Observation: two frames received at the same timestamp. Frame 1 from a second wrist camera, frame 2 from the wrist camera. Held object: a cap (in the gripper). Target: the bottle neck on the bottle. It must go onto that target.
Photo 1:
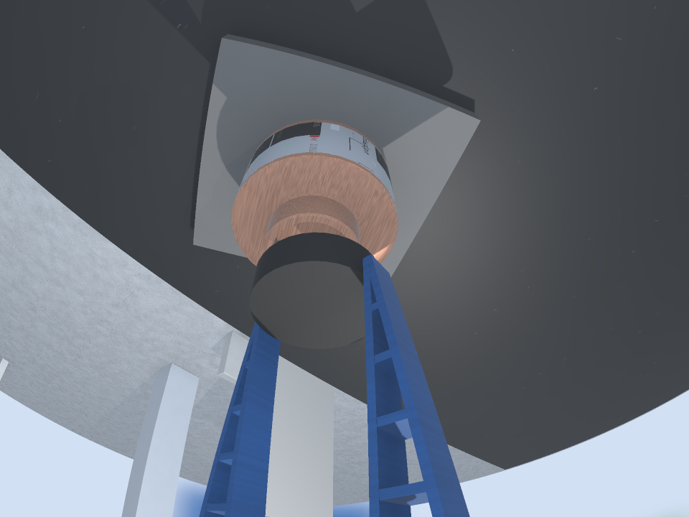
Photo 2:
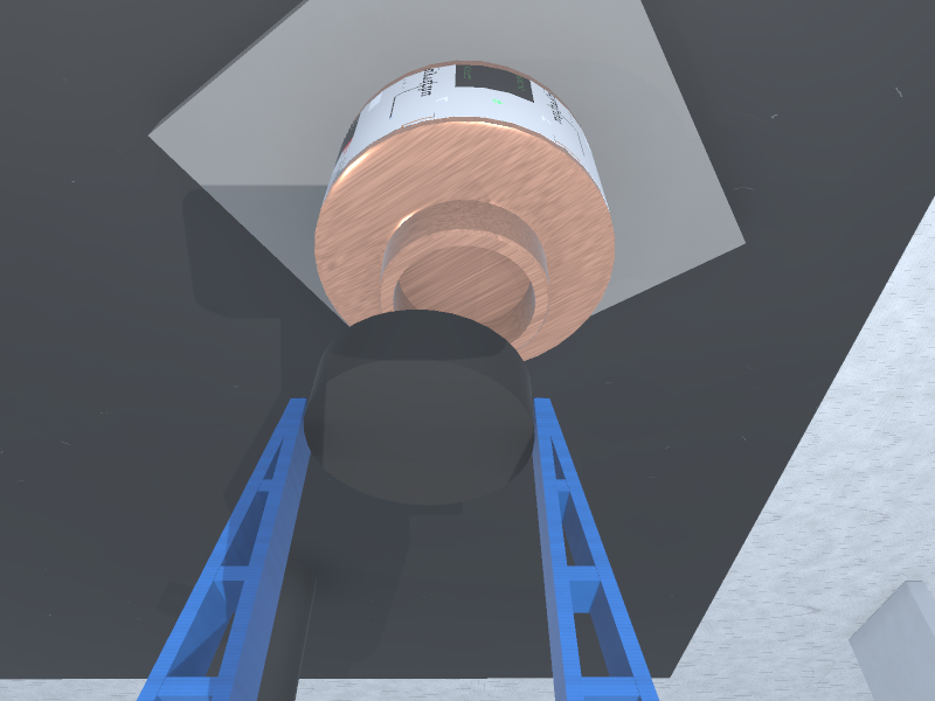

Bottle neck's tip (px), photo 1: (311, 253)
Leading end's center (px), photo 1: (318, 281)
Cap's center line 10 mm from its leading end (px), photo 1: (317, 299)
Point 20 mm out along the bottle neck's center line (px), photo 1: (309, 283)
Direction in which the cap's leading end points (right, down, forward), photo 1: [-0.02, -0.67, 0.74]
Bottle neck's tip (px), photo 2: (464, 305)
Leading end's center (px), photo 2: (424, 390)
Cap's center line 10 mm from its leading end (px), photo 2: (421, 421)
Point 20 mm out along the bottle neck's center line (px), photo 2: (463, 355)
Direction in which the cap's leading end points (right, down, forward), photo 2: [0.03, -0.69, 0.73]
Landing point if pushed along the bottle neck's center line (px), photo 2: (429, 318)
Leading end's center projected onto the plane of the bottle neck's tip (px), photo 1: (320, 238)
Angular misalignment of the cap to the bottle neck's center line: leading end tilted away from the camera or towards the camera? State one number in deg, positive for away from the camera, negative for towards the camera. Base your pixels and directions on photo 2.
0
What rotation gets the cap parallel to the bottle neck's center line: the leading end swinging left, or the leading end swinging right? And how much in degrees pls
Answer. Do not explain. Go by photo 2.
1° left
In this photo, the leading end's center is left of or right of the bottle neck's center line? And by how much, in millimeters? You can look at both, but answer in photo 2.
9.5 mm left
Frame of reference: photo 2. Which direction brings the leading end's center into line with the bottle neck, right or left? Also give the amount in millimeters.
9.5 mm right
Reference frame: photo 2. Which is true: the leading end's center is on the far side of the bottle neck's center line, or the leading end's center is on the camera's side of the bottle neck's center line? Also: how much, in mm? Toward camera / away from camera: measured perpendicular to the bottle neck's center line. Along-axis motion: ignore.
5.2 mm to the far side
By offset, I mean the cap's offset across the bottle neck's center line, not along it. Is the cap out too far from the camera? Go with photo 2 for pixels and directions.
Yes
